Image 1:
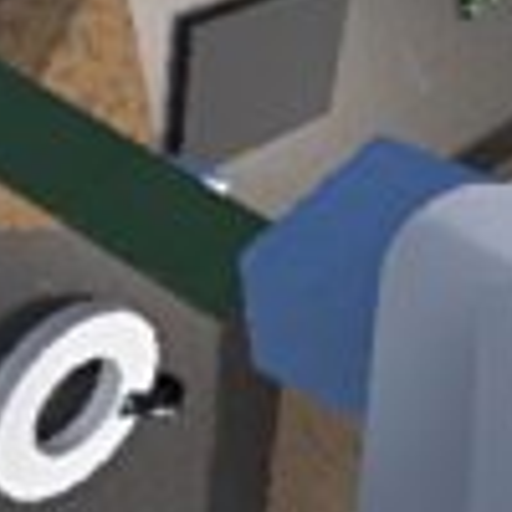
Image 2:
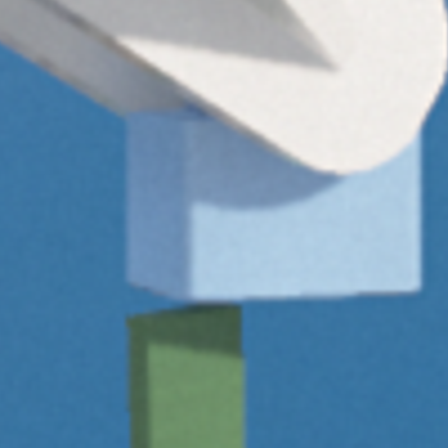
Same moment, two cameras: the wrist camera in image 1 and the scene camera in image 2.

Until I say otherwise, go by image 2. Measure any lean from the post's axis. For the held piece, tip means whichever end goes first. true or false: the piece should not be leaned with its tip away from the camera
false
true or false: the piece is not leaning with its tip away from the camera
true
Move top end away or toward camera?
toward
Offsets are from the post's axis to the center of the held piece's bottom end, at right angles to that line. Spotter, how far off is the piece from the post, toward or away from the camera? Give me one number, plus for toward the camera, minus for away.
-1.2 mm
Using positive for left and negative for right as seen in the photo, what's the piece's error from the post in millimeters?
-6.0 mm
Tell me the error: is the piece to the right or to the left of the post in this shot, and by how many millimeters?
To the right, 6.0 millimeters
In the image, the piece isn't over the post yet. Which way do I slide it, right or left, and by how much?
Left, 6.0 mm
